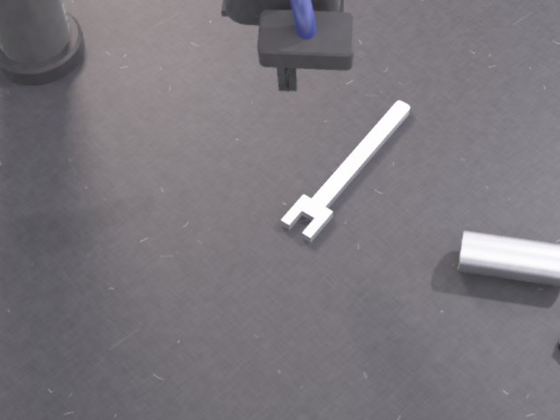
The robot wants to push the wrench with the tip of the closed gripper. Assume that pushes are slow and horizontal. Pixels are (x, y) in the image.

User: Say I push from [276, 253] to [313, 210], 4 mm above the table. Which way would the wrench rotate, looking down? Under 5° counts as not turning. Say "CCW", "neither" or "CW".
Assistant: neither
